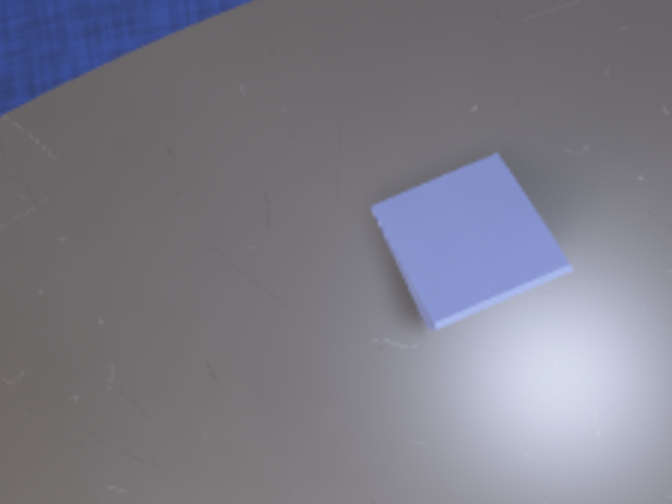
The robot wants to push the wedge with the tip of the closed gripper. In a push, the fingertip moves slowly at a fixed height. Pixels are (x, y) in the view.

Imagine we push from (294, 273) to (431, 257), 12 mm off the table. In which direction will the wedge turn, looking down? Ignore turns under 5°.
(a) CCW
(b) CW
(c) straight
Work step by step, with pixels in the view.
In the view, it goes mostly right.
The center of mass is at (474, 254).
The push's line passes through the center of mass.
Pushing right, through the center of mass, slides it with almost no turn.
Answer: c
